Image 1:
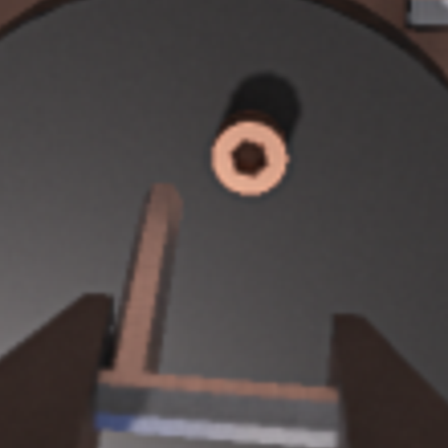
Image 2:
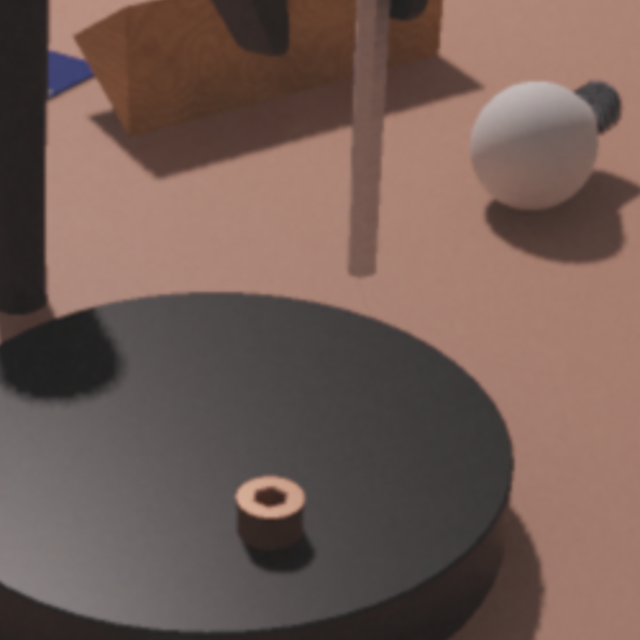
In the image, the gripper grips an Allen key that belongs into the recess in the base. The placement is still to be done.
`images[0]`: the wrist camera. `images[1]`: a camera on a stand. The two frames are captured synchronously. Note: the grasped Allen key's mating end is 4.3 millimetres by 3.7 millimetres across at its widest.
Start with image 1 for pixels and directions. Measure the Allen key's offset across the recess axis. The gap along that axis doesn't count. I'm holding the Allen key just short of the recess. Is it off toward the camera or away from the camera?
It's off toward the camera.
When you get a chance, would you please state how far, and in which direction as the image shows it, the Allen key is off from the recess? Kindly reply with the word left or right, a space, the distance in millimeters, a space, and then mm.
left 9.9 mm
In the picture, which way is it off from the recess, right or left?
left
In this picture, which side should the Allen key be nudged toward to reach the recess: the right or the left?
It should be nudged toward the right.
